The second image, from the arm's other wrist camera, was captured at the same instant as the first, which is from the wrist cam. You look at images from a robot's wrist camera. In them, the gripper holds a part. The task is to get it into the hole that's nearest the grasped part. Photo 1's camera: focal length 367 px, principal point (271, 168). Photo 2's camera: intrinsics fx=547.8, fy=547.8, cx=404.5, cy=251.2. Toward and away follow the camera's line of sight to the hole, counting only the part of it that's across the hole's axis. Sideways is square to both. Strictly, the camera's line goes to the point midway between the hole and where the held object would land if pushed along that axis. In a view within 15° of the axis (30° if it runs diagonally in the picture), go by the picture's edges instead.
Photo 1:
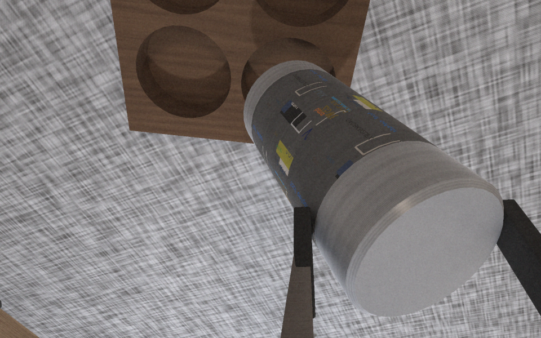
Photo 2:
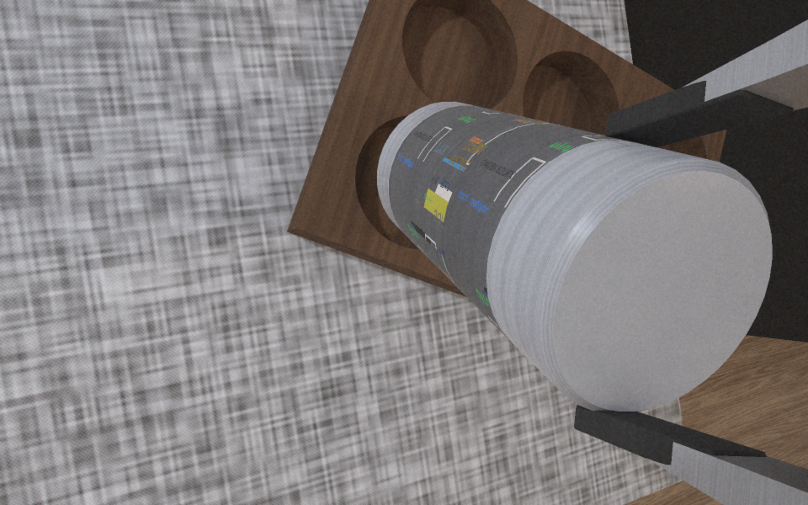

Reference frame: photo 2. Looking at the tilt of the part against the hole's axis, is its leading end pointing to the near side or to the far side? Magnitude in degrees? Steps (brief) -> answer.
Leading end at (443, 173)
50 mm back along its center line: (500, 205)
If it were straight, that would be at (512, 147)
The difference has a component of 23.8 px to the near side
At about 2.71 px/mm, that's 23.8 / 2.71 = 8.8 mm
Its tail end leans asin(8.8 / 50) = 10° that way, so its leading end points to the far side
So: far side, 10°
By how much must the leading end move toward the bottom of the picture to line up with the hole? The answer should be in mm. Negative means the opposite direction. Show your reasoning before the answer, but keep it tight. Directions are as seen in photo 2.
Leading end at (443, 173), hole at (419, 182)
Gap along the axis ≈ 28.4 mm
Pushed straight in, it lands at (415, 183)
Its miss has a component of 0.1 px toward the bottom of the picture
Scale that way ≈ 2.25 px/mm
Offset = 0.1 / 2.25 = 0.0 mm
So: 0.0
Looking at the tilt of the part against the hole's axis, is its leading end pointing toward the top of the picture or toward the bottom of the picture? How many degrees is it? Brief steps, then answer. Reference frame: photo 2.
Leading end at (443, 173)
50 mm back along its center line: (500, 205)
If it were straight, that would be at (512, 147)
The difference has a component of 50.4 px toward the bottom of the picture
At about 3.17 px/mm, that's 50.4 / 3.17 = 15.9 mm
Its tail end leans asin(15.9 / 50) = 19° that way, so its leading end points toward the top of the picture
So: up, 19°
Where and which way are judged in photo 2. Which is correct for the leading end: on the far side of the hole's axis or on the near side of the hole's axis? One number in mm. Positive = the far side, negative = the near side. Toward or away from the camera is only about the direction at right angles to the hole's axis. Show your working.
Photo 2: leading end at (443, 173), hole at (419, 182)
Photo 1: leading end at (289, 108), hole at (288, 86)
Let g be the gap along the axis, d the offset away from photo 2's camera, and s the offset downward in photo 2
s ≈ 0.0 mm
In photo 2 it looks 10.0 mm out along the axis: 0.42 g + 0.91 d = 10.0
In photo 1 it looks 12.3 mm out along the axis: 0.38 g - 0.75 d - 0.54 s = 12.3
Solving: g = 28.3 mm, d = -2.1 mm
So: -2.1
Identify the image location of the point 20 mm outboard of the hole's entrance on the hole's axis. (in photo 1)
(287, 99)
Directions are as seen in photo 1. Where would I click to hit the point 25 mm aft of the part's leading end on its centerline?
(306, 126)
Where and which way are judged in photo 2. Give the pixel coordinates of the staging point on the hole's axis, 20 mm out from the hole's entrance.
(438, 175)
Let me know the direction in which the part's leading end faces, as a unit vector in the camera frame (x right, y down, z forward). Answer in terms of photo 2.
[-0.30, -0.33, 0.89]
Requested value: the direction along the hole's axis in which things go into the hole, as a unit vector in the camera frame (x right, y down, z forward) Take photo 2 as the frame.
[-0.37, 0.03, 0.93]
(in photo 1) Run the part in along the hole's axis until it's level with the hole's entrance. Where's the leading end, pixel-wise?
(290, 89)
